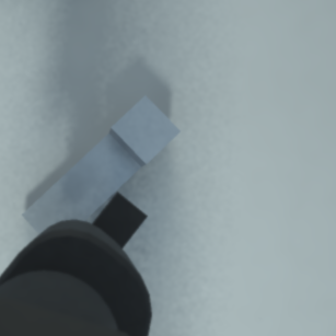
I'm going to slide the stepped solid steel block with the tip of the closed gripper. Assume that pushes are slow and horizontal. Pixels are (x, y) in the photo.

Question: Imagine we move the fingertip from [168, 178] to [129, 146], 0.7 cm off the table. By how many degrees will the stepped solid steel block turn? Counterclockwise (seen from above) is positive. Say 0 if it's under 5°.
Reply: 18
